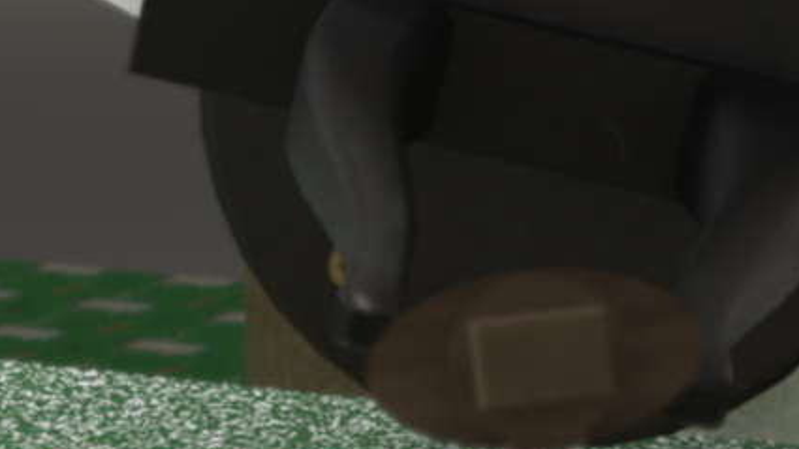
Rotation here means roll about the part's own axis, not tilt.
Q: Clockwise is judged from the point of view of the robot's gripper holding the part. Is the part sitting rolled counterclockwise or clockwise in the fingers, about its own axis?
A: Clockwise
